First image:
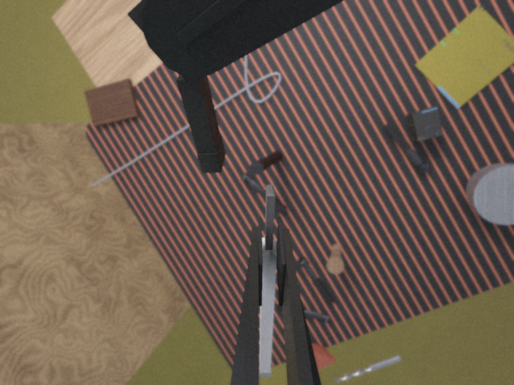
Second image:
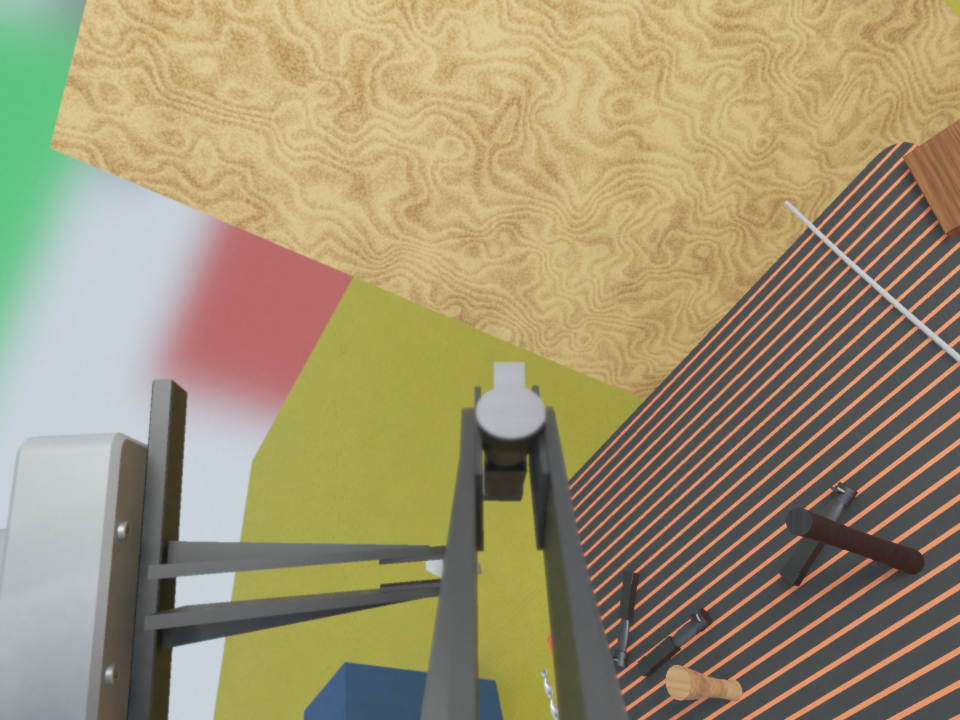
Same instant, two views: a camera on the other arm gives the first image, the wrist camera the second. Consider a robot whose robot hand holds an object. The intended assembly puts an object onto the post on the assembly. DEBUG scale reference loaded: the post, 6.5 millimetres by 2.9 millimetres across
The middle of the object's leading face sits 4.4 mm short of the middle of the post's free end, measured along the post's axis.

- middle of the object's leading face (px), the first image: (214,163)
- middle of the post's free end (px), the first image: (270,189)
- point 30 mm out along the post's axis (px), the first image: (273,110)
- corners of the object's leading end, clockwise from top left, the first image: (207,154), (226,154), (221,173), (202,173)
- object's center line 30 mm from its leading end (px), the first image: (195,90)
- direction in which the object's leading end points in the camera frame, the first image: [0.11, 0.70, 0.71]
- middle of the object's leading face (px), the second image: (501,488)
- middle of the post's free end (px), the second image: (469,569)
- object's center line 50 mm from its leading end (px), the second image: (507,440)
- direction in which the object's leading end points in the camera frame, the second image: [0.01, 0.39, 0.92]
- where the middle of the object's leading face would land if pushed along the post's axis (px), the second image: (499,489)
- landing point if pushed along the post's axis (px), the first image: (215,173)
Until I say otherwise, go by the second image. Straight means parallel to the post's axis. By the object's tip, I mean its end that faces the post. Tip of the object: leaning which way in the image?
Right
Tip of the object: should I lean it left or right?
Left.
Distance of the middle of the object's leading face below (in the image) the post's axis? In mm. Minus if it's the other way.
-21.6
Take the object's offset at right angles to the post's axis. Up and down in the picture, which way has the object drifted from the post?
Up
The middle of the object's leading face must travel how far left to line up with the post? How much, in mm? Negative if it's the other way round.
8.4
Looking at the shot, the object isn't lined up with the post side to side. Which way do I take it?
Left
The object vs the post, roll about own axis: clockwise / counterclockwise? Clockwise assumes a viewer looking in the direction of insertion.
clockwise
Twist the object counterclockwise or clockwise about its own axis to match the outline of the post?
counterclockwise
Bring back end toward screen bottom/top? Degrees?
Toward screen bottom, 5.4°
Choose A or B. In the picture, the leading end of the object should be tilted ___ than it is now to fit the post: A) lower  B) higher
B
